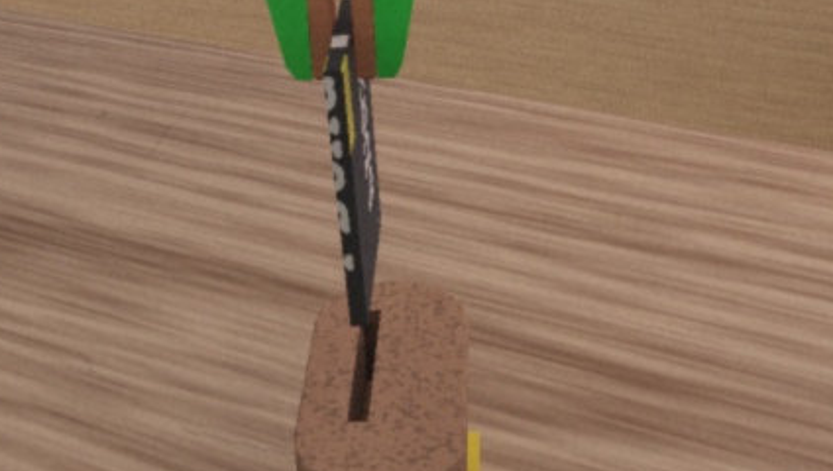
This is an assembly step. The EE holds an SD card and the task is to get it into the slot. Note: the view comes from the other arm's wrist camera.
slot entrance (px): (364, 362)
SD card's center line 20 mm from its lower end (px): (353, 125)
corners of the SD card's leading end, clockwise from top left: (365, 223), (381, 222), (368, 327), (350, 328)
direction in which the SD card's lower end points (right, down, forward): [0.10, 0.78, 0.62]
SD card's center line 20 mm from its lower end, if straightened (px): (358, 125)
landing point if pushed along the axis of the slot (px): (372, 368)
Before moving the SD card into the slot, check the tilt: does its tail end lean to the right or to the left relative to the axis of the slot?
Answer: left
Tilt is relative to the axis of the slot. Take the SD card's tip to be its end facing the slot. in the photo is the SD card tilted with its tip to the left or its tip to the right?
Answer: right
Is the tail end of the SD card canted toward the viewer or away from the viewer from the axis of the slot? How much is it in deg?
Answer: 0.2° away
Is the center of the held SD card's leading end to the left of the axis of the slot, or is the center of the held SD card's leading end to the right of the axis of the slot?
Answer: right
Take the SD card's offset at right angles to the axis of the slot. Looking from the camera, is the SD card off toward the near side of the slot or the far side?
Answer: Near side
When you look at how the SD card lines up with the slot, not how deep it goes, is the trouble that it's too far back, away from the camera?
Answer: No
